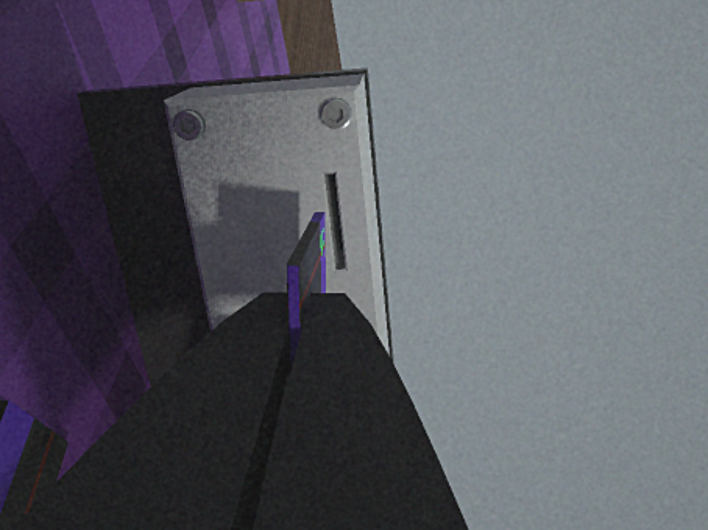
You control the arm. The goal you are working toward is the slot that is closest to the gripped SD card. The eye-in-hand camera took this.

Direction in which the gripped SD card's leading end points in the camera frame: [0.03, -0.25, 0.97]
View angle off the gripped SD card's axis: 21.7°

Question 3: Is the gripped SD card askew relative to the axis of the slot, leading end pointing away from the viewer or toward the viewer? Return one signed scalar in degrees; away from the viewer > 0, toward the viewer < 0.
4.8

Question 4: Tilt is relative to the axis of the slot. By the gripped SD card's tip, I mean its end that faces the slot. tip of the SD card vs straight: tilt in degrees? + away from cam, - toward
+4.8°

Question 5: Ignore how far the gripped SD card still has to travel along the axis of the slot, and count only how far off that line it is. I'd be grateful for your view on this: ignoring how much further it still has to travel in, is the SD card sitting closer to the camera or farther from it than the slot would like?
farther
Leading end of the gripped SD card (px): (320, 265)
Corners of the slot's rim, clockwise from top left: (324, 174), (334, 173), (345, 269), (335, 270)

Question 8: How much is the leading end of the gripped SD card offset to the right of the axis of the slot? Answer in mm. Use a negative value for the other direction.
-0.6

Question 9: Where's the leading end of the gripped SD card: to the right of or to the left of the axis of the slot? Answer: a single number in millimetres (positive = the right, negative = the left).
-0.6
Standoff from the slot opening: 15.4 mm
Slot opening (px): (335, 223)
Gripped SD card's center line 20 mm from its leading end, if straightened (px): (307, 313)
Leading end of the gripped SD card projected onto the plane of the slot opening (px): (328, 238)

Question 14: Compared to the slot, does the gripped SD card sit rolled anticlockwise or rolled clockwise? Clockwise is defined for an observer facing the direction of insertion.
Clockwise

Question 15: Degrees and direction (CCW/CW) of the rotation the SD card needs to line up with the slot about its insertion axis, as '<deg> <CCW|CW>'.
5.2 CCW

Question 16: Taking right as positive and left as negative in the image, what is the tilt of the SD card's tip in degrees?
1.9°

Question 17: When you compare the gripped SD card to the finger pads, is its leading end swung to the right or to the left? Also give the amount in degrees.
1.0° right
